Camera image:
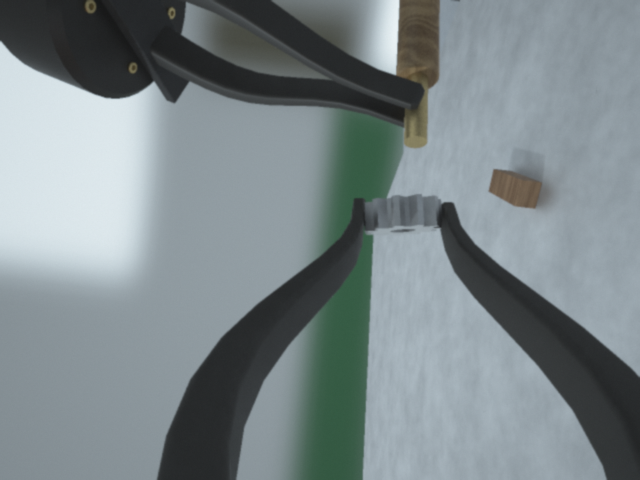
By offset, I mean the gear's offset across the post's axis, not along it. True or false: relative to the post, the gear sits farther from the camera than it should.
False

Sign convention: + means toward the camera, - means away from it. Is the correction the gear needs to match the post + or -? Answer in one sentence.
The correction is -.

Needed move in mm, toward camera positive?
-2.5 mm

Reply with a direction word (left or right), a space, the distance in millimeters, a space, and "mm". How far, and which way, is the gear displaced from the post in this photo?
left 4.2 mm

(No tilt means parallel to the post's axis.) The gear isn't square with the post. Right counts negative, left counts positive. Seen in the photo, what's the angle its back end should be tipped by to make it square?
5°

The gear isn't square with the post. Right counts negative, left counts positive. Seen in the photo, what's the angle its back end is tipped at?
-5°

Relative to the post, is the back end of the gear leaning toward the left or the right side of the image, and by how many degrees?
Toward the right side, 5 degrees

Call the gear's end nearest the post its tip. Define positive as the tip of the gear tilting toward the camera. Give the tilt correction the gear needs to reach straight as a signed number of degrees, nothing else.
-13

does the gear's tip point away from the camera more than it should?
no

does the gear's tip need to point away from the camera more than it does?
yes
